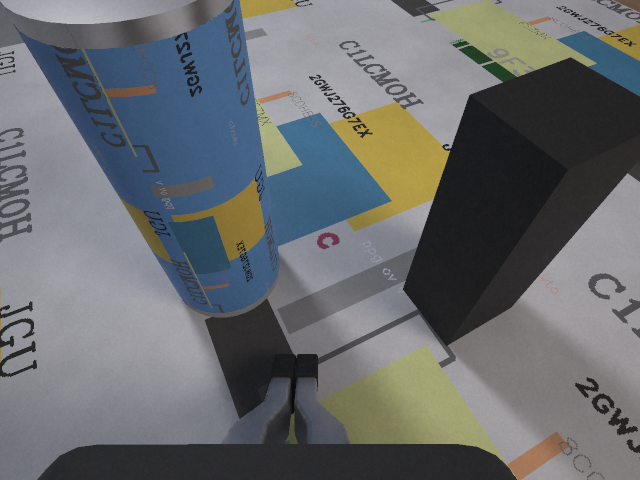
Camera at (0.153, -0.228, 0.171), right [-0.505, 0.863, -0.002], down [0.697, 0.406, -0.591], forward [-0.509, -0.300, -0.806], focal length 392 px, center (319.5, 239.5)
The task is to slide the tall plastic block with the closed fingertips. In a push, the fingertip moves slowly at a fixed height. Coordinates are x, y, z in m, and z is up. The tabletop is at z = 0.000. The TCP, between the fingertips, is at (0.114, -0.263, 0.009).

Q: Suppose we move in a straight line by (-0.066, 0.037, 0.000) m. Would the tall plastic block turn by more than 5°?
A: Yes.

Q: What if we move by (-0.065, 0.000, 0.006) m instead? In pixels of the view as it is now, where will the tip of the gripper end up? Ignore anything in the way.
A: (368, 251)

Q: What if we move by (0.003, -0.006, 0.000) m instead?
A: (279, 370)
